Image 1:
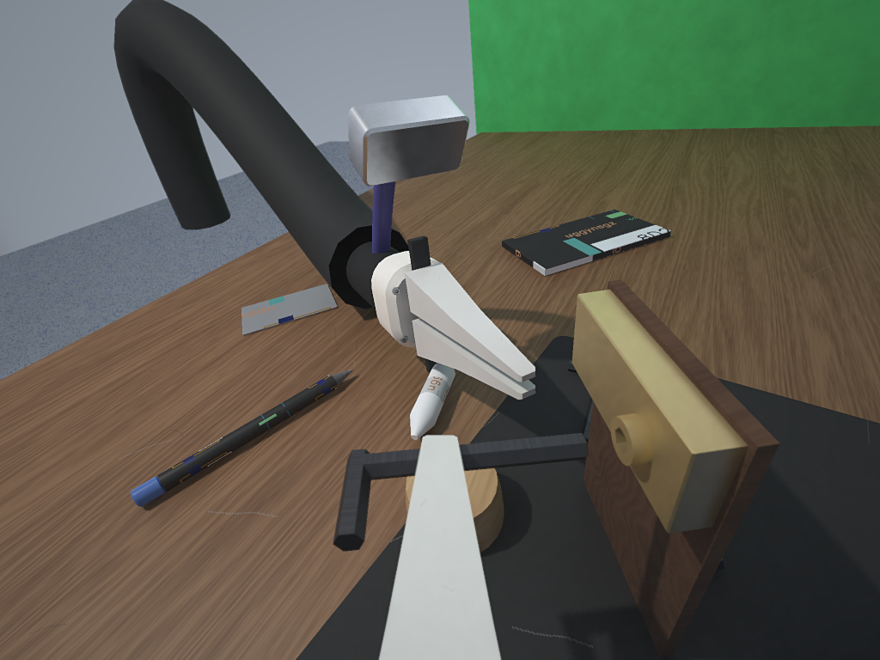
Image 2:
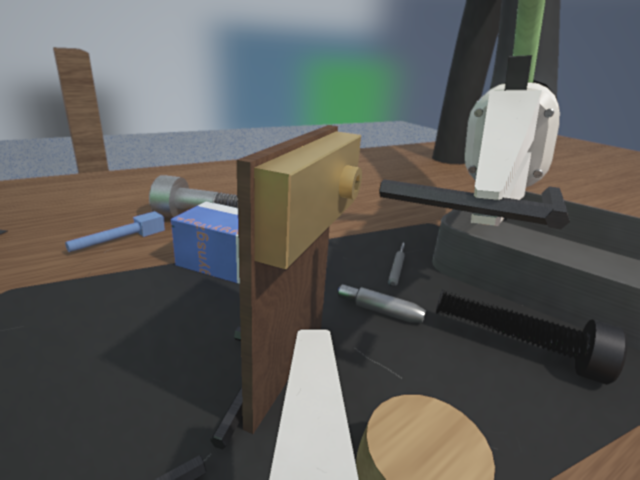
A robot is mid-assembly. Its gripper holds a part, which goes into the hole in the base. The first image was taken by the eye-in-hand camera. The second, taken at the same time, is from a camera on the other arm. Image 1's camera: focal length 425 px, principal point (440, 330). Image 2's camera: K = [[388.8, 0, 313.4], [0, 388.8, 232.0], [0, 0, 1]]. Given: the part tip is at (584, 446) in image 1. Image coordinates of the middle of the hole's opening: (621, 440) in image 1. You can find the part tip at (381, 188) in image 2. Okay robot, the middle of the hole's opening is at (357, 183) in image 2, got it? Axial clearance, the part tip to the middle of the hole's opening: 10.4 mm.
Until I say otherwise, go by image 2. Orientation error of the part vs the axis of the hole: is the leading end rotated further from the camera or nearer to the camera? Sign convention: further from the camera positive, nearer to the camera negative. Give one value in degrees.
2

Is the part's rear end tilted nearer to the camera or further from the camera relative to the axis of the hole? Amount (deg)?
nearer, 2°

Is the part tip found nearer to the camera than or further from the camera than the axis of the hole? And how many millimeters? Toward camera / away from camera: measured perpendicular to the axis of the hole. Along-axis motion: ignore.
0 mm

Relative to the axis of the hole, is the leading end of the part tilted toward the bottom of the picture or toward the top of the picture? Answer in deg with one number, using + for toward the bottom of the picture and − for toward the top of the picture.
1
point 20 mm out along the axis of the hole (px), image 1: (550, 451)
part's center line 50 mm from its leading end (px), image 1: (406, 463)
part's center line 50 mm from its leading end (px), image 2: (515, 209)
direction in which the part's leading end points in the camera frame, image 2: [-0.91, -0.20, 0.37]
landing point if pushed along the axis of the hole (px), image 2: (356, 183)
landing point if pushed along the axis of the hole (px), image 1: (621, 440)
